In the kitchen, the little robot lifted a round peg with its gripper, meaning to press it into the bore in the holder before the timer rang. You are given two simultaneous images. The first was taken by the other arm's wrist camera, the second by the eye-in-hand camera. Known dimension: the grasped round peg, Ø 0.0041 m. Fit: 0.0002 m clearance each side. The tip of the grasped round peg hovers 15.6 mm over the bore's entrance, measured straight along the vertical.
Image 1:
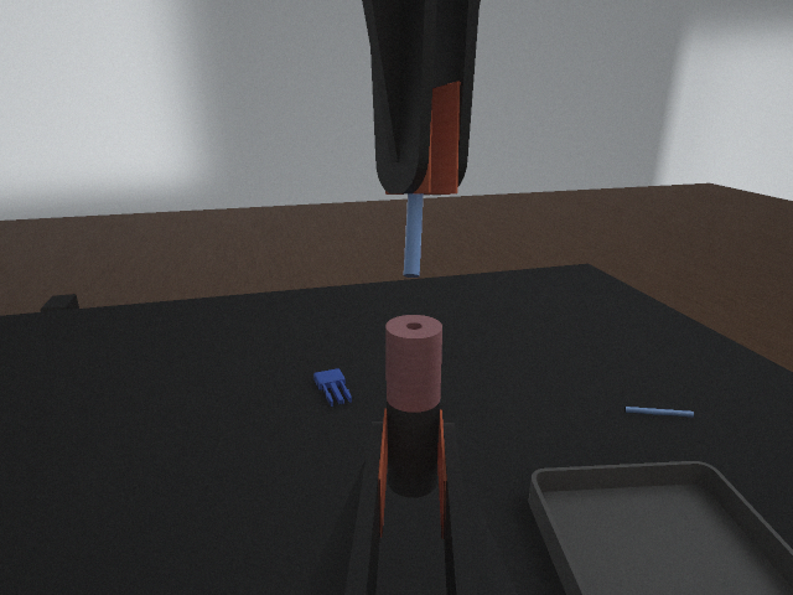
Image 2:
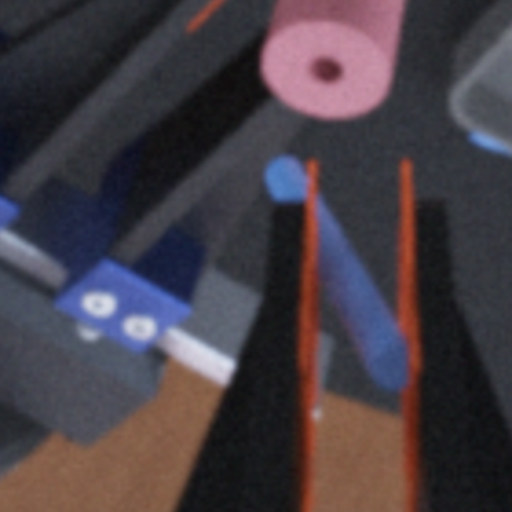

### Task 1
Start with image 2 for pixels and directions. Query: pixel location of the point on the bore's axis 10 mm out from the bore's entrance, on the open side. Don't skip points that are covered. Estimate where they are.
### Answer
x=313, y=129

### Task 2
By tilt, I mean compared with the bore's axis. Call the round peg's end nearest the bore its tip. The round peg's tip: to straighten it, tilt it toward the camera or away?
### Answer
Toward, by 30°.

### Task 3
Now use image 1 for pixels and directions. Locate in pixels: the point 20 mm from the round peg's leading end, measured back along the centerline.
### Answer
x=415, y=202

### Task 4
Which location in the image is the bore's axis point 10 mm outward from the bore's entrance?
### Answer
x=414, y=291

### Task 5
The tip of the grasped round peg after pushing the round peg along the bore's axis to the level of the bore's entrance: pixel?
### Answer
x=410, y=330

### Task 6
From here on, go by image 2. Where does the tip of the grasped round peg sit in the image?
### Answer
x=284, y=174

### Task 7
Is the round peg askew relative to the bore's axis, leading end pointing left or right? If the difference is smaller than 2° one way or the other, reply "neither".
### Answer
Left

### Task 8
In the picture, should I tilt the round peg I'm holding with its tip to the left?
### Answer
No

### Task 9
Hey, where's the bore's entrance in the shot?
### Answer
x=325, y=70

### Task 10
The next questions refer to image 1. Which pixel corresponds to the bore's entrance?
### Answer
x=414, y=326

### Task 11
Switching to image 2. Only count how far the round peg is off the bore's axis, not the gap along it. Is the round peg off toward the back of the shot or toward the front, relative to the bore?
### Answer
Toward the back

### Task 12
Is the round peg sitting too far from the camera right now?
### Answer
Yes

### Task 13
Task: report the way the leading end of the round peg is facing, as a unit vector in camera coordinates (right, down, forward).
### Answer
[-0.23, -0.16, 0.96]

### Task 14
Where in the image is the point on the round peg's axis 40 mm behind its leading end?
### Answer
x=375, y=332

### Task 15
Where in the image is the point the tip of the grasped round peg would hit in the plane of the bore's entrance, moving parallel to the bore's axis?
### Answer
x=305, y=80

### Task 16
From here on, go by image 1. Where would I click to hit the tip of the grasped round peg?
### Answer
x=411, y=275

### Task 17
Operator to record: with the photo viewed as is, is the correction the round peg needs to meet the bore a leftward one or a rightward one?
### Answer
Rightward

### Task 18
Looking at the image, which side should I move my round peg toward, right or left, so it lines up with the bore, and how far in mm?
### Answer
Right, 0.8 mm
